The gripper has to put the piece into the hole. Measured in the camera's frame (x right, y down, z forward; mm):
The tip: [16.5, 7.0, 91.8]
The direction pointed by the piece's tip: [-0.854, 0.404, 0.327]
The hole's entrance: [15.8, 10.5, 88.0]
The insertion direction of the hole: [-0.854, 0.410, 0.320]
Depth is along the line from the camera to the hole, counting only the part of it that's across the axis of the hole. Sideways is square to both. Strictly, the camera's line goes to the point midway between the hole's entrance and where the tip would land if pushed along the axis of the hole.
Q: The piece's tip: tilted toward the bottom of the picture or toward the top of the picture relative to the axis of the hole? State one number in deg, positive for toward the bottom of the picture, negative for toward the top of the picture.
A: 0

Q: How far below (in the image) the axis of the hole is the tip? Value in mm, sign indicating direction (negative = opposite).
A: -3.5

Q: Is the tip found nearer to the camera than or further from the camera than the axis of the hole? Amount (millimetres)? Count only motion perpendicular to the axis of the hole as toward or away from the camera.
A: 3.8 mm further

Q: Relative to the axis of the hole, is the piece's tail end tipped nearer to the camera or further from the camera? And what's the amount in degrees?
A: 0 deg
